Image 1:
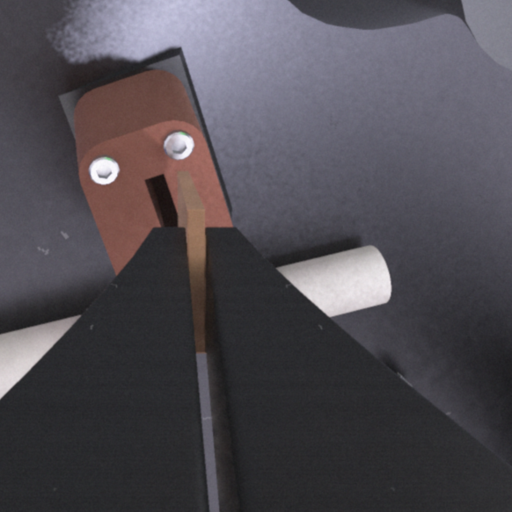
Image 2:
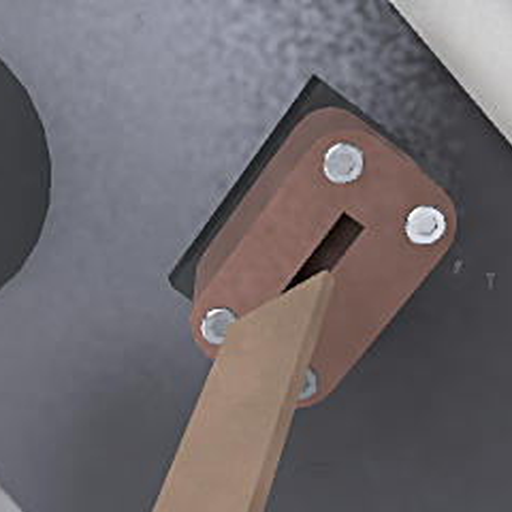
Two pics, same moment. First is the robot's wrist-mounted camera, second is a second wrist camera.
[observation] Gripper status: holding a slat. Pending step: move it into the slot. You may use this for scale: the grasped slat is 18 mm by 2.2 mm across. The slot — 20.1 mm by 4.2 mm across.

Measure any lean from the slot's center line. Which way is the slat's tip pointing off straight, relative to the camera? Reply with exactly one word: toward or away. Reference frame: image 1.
away

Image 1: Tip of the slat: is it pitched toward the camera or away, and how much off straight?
Away, 21°

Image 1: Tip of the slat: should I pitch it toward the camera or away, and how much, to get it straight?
Toward, 21°

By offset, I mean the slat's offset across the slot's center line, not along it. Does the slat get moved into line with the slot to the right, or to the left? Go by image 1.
left

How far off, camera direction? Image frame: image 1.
5.0 mm too close to the camera.

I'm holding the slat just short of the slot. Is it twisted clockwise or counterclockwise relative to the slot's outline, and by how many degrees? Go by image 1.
Clockwise, 18 degrees.

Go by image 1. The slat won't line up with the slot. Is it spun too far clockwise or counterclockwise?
It's spun 18° too far clockwise.

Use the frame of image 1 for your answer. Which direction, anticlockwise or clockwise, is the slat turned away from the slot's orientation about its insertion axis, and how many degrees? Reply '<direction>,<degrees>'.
clockwise,18
